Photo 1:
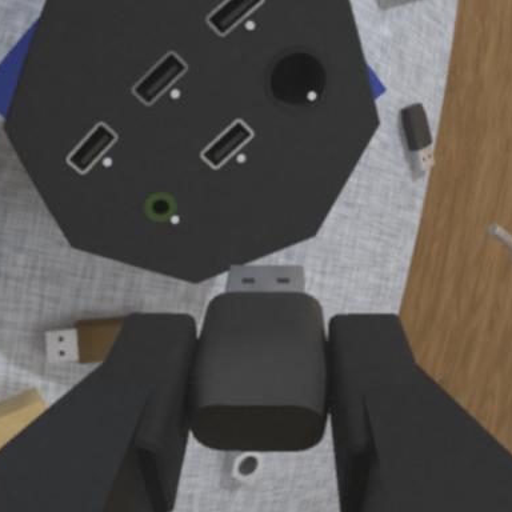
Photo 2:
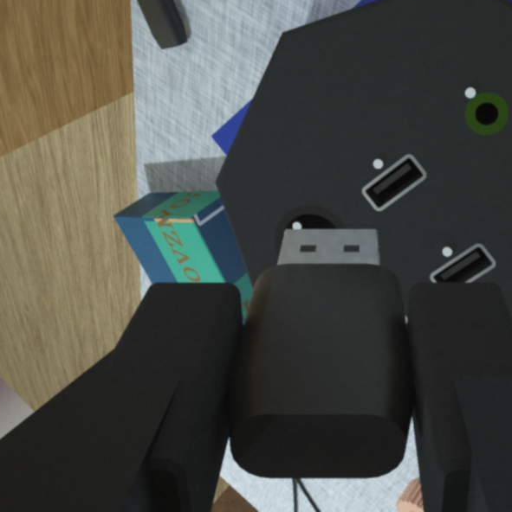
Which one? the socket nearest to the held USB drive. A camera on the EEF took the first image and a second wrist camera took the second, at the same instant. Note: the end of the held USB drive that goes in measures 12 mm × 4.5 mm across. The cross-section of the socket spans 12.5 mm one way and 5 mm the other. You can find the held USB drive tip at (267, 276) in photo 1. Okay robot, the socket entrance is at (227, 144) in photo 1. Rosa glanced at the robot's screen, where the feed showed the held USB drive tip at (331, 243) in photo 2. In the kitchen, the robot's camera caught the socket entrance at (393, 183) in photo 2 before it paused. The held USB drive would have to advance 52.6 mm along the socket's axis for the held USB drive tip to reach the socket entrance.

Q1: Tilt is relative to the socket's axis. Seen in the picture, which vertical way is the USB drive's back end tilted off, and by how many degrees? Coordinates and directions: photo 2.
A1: Down, 8°
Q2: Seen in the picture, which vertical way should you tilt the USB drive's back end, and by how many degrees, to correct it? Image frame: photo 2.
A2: Up, 8°
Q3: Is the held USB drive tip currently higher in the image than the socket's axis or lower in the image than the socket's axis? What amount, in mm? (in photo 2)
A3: higher, 5 mm
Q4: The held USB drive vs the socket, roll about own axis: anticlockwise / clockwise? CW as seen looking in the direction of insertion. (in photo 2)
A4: clockwise
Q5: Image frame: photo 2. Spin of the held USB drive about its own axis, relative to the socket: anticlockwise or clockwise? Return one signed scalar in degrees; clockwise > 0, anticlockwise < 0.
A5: 41
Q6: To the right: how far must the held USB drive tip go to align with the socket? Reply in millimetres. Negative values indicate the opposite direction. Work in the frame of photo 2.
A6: -1
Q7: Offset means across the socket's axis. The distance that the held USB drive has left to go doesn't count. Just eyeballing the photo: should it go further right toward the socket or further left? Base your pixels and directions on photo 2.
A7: It should go further left.
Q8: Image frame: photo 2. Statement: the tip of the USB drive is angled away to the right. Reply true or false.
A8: false
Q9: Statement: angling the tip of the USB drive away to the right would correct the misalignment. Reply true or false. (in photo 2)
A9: true
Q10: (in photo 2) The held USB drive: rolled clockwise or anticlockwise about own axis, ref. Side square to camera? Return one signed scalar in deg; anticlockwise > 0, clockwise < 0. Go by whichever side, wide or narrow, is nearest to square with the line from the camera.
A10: 4
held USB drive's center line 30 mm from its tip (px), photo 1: (259, 397)
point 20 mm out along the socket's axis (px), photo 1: (239, 174)
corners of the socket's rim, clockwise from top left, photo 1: (202, 154), (238, 120), (251, 134), (215, 167)
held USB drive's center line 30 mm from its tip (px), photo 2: (320, 402)
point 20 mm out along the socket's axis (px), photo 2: (374, 208)
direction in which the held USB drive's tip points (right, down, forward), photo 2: [0.00, -0.41, 0.91]
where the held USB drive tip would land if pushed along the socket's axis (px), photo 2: (398, 162)
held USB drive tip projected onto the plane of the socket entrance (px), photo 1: (223, 161)
